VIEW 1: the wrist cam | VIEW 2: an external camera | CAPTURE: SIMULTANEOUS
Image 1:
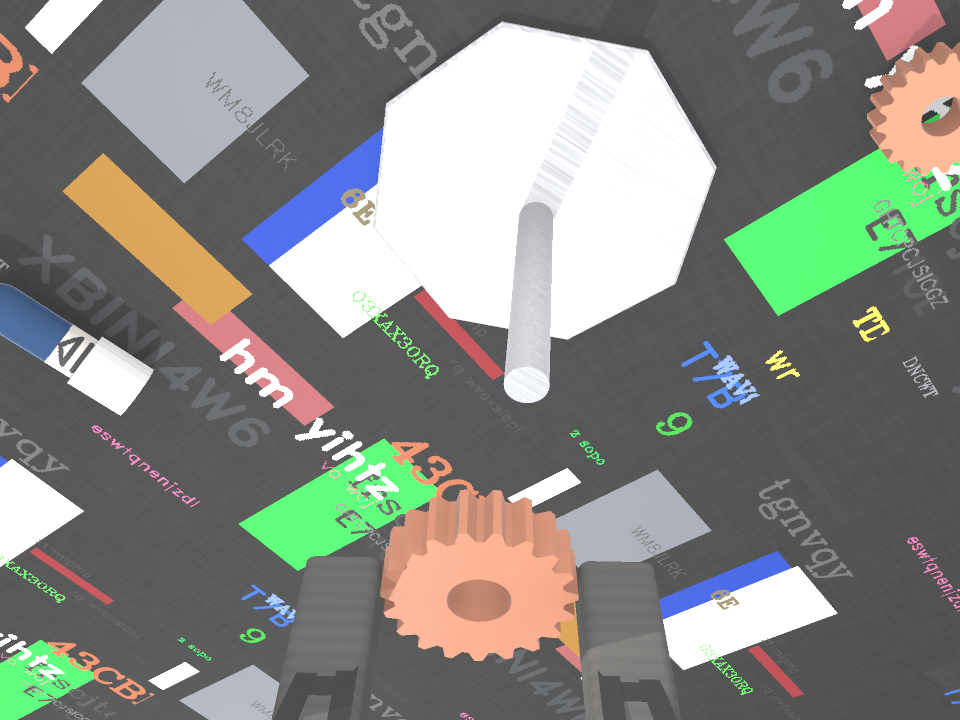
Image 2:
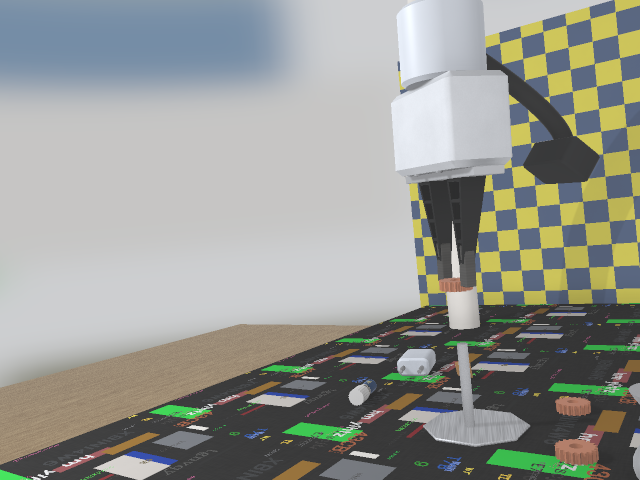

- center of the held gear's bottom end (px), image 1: x=480, y=556
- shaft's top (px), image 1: x=526, y=385
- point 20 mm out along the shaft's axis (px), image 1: x=521, y=468
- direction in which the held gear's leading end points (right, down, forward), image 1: [0.01, -0.59, 0.81]
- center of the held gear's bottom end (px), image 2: x=456, y=289
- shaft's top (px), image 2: x=462, y=343
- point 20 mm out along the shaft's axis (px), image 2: x=459, y=316
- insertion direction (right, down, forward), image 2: [0.10, 1.00, 0.01]
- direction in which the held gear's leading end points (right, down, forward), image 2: [0.08, 0.99, 0.07]
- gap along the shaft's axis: 39 mm
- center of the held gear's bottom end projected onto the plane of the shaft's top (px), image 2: x=461, y=342
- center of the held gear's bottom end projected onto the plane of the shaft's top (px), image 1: x=498, y=373
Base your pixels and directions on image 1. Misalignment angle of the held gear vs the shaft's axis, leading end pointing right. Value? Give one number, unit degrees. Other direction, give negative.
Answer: -4
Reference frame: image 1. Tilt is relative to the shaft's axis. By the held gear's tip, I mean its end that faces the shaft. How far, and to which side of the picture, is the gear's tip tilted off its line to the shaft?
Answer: 4° to the left
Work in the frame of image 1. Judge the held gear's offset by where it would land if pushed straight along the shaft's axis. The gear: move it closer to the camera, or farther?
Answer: Farther
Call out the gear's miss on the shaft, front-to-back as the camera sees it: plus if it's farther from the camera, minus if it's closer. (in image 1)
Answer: -2 mm
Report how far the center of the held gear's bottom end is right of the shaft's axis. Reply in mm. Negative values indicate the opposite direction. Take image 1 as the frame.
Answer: -5
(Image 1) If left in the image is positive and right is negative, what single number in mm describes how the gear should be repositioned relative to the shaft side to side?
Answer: -5 mm
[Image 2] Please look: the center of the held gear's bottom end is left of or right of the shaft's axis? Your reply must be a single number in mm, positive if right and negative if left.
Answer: 0
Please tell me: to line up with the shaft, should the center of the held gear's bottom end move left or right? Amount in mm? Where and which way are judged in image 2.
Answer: 0 mm
